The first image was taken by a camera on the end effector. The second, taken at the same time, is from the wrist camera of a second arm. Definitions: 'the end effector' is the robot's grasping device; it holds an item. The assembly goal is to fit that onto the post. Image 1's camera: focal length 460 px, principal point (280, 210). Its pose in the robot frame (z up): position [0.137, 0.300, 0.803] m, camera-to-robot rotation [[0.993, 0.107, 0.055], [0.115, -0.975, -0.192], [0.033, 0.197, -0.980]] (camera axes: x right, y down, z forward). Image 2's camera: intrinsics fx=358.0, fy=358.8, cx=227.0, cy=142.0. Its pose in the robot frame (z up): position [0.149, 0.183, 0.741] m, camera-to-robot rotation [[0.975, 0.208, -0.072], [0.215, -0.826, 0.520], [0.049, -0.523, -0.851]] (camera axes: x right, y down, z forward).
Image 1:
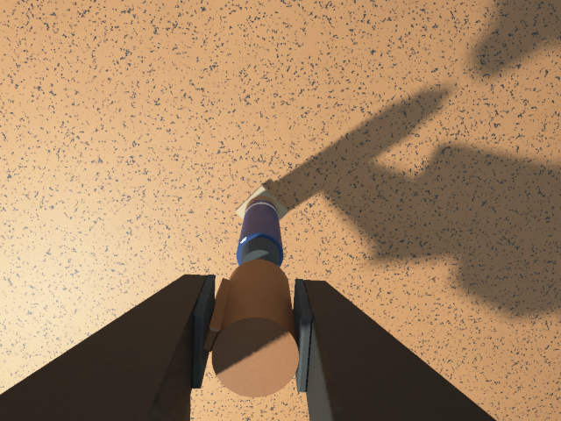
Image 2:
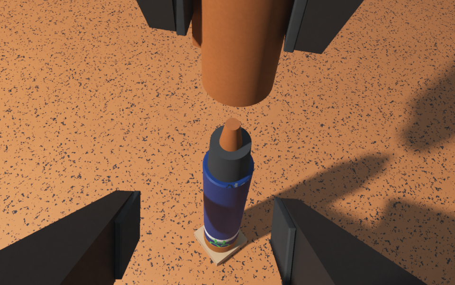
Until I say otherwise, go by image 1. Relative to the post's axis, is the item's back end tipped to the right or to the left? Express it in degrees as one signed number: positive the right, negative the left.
0
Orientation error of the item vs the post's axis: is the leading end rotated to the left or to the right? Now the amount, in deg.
0°
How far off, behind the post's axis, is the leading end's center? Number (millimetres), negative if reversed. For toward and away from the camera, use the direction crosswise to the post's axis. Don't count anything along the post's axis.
-2.5
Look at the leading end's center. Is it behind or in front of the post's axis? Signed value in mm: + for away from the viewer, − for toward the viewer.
-2.5
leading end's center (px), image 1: (258, 289)
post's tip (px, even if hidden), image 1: (259, 277)
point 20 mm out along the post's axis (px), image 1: (258, 299)
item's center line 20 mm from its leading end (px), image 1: (257, 316)
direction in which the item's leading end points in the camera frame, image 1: [-0.03, -0.20, 0.98]
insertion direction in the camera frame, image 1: [-0.03, -0.20, 0.98]
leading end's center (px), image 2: (237, 79)
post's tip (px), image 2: (232, 123)
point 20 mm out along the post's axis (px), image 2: (237, 80)
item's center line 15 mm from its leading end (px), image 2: (242, 35)
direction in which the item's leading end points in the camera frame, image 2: [-0.05, 0.52, 0.85]
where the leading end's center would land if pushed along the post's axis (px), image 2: (233, 117)
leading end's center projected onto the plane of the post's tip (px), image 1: (259, 270)
